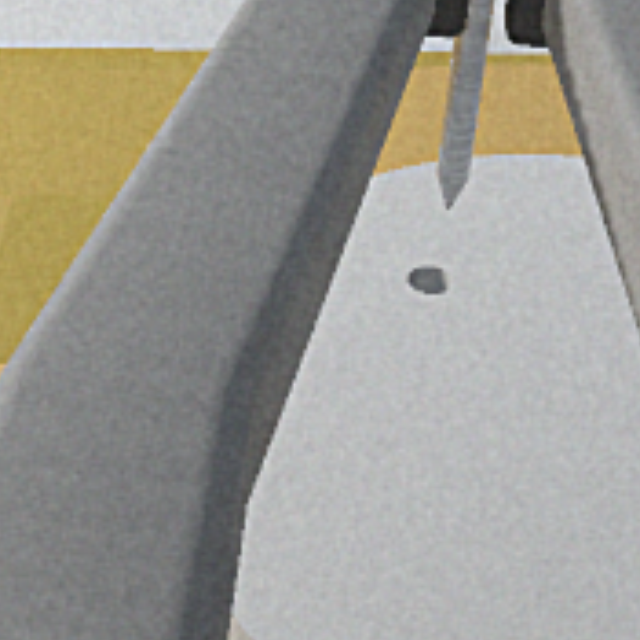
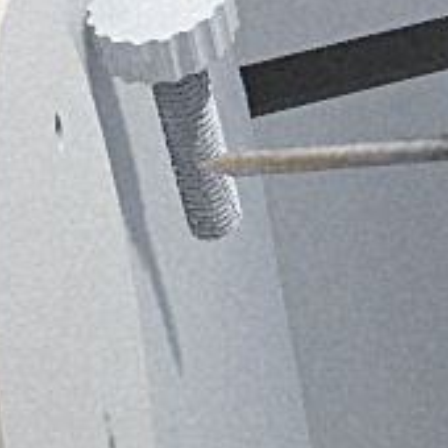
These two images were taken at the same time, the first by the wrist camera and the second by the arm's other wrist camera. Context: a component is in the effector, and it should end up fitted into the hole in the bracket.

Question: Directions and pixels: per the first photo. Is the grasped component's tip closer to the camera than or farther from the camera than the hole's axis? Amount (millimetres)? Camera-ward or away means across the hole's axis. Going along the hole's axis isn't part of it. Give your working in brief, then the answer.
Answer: The first photo: tip at [448, 208], hole at [430, 280]
The second photo: tip at [196, 166], hole at [59, 132]
Let g be the gap along the axis, d the offset away from the first photo's camera, and s the offset to the right in the first photo
s ≈ 1.4 mm
In the first photo it looks 7.3 mm out along the axis: 0.8 g + 0.61 d = 7.3
In the second photo it looks 8.1 mm across the axis (down is positive): -0.61 d + 0.79 s = 8.1
Solving: g = 17.9 mm, d = -11.5 mm
Answer: closer, 11.5 mm

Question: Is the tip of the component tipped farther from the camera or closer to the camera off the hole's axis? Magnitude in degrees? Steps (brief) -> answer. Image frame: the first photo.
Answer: If it were straight, the component would be seen about 55° from end-on
It's seen about 44° from end-on
Its back end leans 55 - 44 = 11° closer to the camera, so its tip points farther from the camera
Answer: farther, 11°

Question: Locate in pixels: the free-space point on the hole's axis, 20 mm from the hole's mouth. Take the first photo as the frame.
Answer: [441, 129]

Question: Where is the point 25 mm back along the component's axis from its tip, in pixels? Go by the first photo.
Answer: [473, 22]

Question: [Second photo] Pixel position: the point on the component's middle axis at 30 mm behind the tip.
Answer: [428, 148]

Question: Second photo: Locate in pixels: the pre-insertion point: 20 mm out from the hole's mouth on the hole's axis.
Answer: [204, 97]

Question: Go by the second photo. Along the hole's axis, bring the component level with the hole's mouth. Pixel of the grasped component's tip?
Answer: [57, 201]

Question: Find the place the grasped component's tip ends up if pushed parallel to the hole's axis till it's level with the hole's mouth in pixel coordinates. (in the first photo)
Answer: [437, 348]

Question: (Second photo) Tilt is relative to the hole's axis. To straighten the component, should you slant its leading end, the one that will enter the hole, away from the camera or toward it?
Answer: toward

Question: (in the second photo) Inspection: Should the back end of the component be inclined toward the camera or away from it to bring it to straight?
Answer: The back end should be inclined 7° away from the camera.

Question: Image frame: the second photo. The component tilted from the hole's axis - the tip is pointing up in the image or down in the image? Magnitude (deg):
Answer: up, 9°
